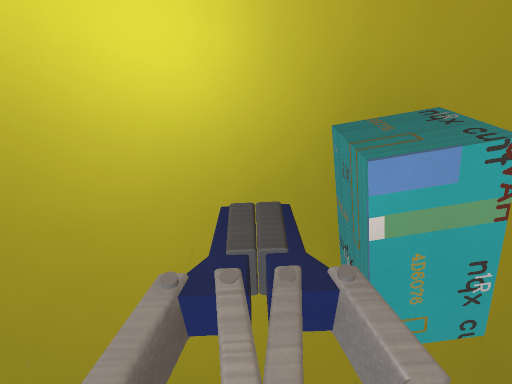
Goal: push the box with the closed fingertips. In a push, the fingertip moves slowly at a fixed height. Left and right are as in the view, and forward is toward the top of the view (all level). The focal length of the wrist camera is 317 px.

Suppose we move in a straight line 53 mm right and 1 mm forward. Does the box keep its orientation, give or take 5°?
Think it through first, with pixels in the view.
The push goes from (256, 224) to (402, 221).
In the view, it goes mostly right.
The center of mass is at (405, 227). Projected to the push's height, it's at (399, 220).
The push's line passes through the center of mass.
Pushing right, through the center of mass, slides it with almost no turn.
Answer: Yes
